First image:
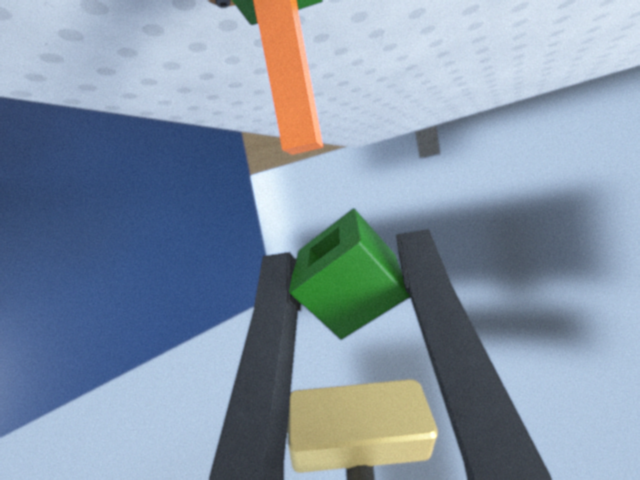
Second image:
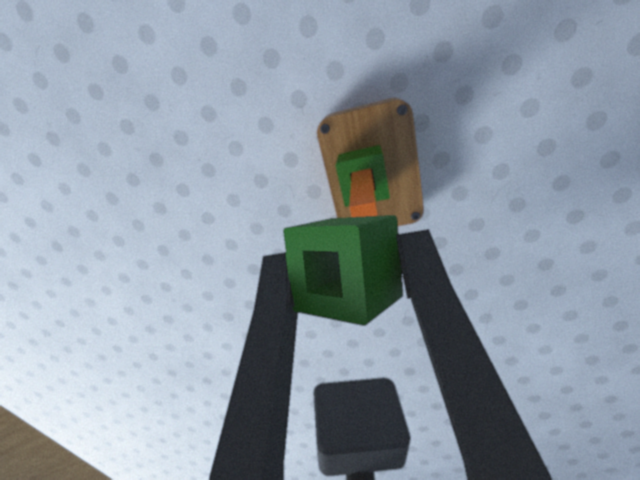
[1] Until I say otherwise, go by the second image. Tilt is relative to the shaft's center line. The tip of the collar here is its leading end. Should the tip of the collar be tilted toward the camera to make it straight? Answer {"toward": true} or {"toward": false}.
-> {"toward": true}

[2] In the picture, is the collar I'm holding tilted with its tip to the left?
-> No

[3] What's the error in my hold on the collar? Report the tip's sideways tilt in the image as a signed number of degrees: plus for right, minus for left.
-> 30°

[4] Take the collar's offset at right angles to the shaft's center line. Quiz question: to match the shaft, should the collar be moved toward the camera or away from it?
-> Toward it

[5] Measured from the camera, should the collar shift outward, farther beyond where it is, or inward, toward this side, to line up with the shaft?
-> Inward

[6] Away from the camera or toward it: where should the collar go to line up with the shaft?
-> Toward it
